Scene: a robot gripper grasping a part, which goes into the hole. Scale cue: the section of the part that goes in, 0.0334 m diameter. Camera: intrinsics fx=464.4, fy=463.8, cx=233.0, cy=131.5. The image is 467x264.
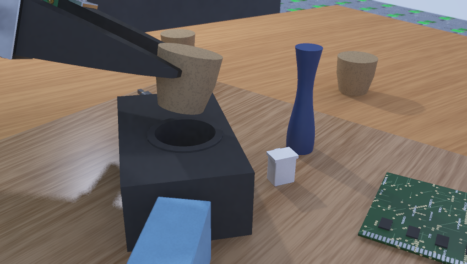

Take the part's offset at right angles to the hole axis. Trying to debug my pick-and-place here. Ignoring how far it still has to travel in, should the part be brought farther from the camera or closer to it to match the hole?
Closer
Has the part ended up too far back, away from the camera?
Yes
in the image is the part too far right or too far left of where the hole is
too far left
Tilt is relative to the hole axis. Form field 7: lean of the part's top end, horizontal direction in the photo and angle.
Right, 12°
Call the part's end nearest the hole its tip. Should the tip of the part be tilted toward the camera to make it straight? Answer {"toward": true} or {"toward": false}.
{"toward": false}
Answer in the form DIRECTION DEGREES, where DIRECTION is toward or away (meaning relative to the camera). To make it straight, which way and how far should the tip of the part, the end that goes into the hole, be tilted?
away 7
